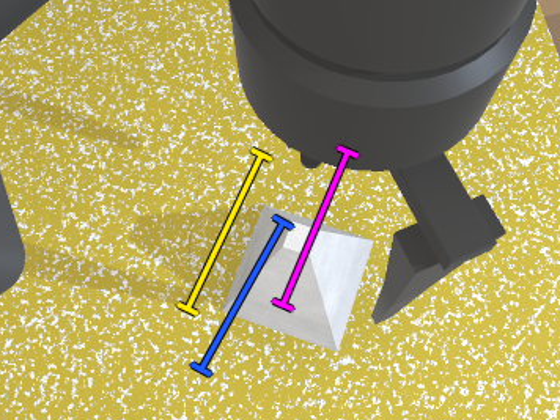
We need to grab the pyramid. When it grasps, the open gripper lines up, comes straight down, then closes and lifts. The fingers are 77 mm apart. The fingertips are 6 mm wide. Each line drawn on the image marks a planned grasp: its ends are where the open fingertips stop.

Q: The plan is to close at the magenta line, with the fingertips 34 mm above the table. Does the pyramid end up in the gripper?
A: Yes
